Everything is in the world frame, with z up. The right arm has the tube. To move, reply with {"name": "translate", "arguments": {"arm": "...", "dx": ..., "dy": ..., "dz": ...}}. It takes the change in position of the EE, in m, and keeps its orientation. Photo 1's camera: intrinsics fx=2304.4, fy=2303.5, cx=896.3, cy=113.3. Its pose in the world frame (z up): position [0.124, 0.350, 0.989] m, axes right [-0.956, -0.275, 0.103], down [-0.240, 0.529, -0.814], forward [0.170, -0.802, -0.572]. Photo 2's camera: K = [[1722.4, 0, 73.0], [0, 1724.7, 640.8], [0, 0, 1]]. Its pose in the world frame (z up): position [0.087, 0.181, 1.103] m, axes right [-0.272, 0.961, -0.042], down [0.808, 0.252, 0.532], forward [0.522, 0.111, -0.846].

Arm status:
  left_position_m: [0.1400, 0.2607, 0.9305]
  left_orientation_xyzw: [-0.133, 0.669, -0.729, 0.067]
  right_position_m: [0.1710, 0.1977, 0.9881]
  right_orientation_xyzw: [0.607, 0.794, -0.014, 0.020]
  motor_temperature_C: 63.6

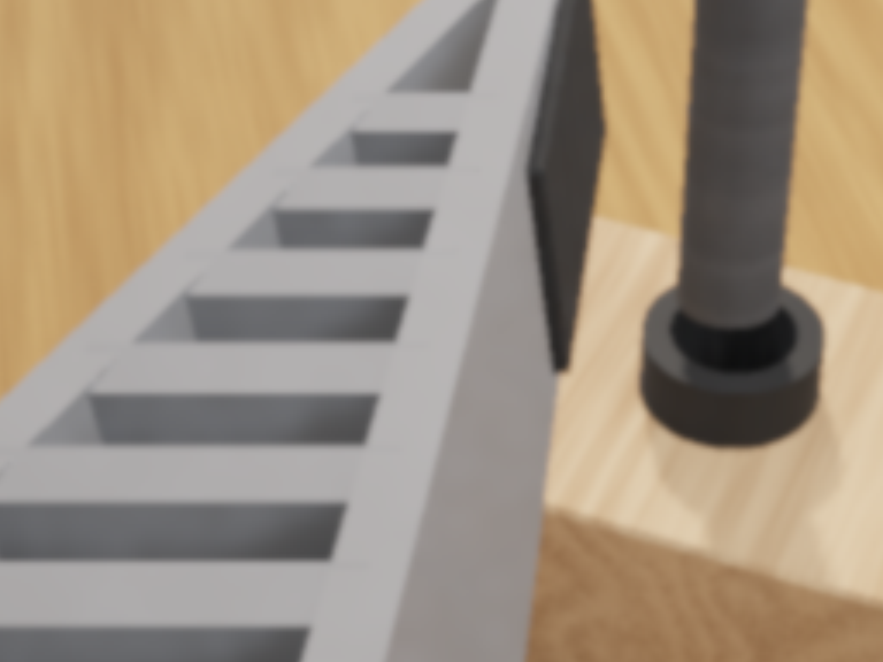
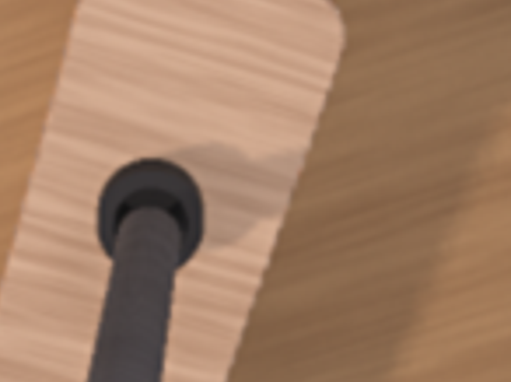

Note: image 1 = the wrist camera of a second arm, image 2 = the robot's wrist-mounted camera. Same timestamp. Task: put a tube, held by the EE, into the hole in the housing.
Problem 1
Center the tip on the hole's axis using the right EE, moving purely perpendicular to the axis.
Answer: {"name": "translate", "arguments": {"arm": "right", "dx": -0.0008, "dy": 0.0000, "dz": 0.0000}}

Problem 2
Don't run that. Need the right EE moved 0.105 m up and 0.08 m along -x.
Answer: {"name": "translate", "arguments": {"arm": "right", "dx": -0.0800, "dy": 0.0000, "dz": 0.1050}}

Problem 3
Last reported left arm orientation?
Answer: [-0.133, 0.669, -0.729, 0.067]
